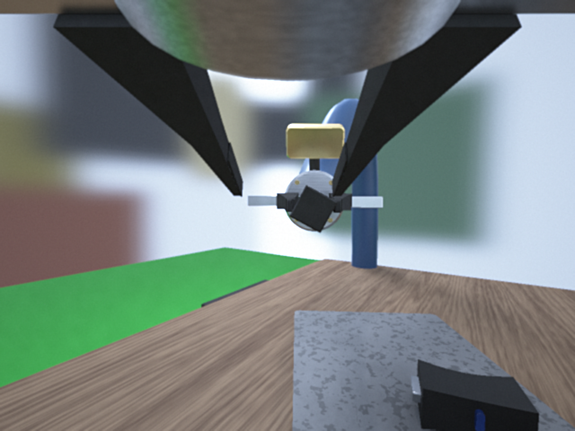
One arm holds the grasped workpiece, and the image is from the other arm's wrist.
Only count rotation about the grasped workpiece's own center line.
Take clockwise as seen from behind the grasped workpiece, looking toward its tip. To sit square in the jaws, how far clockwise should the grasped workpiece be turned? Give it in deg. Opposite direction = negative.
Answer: 28

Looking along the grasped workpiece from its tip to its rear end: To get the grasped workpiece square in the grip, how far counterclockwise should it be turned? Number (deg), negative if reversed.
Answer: 28

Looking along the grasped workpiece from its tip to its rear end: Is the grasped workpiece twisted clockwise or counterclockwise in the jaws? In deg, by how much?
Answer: 28 degrees clockwise
